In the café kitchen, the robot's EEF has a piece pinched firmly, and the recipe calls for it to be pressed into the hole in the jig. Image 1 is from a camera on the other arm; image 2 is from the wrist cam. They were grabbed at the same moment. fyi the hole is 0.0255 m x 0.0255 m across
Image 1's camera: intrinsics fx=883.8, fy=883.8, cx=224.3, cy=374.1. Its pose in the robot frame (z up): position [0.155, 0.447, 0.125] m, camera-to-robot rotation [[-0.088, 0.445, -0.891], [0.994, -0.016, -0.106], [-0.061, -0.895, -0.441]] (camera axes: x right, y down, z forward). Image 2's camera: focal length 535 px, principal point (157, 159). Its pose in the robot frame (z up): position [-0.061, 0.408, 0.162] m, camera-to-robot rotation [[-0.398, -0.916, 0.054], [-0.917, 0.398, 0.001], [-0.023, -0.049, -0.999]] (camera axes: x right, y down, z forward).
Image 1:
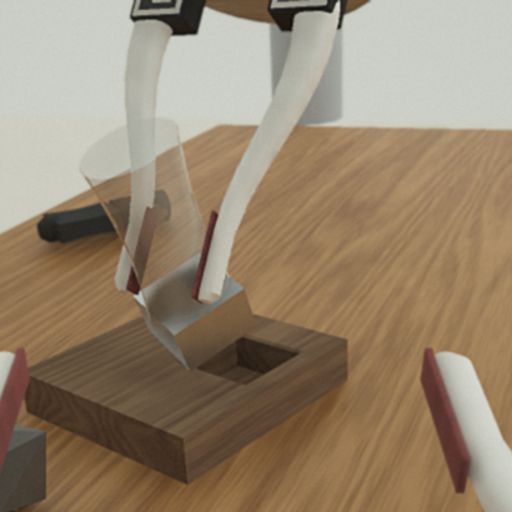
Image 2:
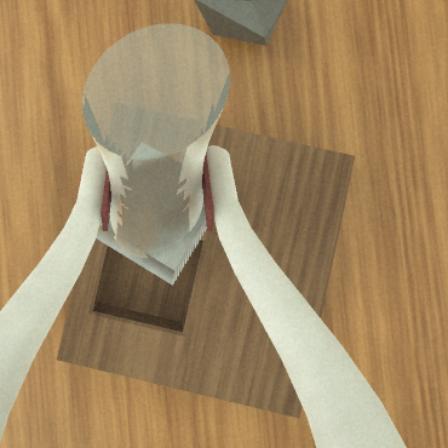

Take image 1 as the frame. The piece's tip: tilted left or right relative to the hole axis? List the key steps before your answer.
Tip at (203, 330)
50 mm back along its center line: (143, 184)
If it were straight, that would be at (188, 148)
The difference has a component of 44.7 px left
At about 4.08 px/mm, that's 44.7 / 4.08 = 11.0 mm
Its tail end leans asin(11.0 / 50) = 13° that way, so its tip points right
Answer: Right

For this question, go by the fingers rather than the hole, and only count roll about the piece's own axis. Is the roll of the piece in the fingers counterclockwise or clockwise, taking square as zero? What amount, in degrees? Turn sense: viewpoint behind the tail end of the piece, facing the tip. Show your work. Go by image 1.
Across its tip, its midline runs from (171, 351) to (233, 310)
Square in the fingers, that would run from (186, 358) to (218, 303)
So it's rolled about 32° clockwise
Answer: Clockwise, 32 deg

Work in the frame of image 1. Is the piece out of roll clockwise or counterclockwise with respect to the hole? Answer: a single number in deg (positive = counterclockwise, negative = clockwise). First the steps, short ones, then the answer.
Across its tip, its midline runs from (171, 351) to (233, 310)
Matched to the hole, that would run from (179, 356) to (225, 305)
So it's rolled about 19° clockwise
Answer: -19

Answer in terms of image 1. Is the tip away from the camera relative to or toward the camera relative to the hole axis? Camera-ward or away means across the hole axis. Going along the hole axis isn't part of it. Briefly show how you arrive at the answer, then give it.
Tip at (203, 330), hole at (240, 356)
Gap along the axis ≈ 14.1 mm
Pushed straight in, it lands at (206, 376)
Its miss has a component of 17.3 px toward the camera
Scale that way ≈ 1.49 px/mm
Offset = 17.3 / 1.49 = 11.6 mm
Answer: Toward

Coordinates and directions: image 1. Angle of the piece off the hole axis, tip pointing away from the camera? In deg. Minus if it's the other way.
20

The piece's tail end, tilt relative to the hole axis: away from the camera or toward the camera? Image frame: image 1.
Toward

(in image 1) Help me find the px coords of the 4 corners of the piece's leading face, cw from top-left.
(153, 333), (213, 293), (254, 327), (191, 371)

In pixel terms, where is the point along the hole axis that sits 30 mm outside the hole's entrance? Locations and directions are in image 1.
(234, 260)

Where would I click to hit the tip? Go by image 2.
(157, 224)

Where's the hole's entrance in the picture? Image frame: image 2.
(147, 276)

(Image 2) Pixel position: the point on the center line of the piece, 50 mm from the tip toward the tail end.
(157, 122)

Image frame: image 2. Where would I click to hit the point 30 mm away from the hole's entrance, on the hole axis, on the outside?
(142, 299)

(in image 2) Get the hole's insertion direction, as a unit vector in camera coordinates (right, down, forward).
[0.02, 0.05, 1.00]

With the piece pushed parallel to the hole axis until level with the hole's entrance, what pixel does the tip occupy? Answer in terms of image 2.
(158, 220)

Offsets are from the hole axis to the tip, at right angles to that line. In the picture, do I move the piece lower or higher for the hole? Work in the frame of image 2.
Move it lower in the picture.
